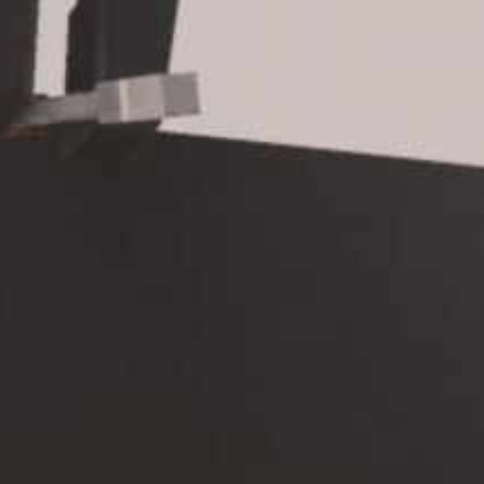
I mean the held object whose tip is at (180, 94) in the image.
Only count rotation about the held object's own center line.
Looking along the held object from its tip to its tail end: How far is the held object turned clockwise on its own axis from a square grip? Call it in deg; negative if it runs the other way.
-20

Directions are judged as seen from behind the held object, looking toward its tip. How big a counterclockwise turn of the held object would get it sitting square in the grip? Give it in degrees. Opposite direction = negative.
20

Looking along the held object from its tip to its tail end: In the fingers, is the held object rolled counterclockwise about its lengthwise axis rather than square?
Yes
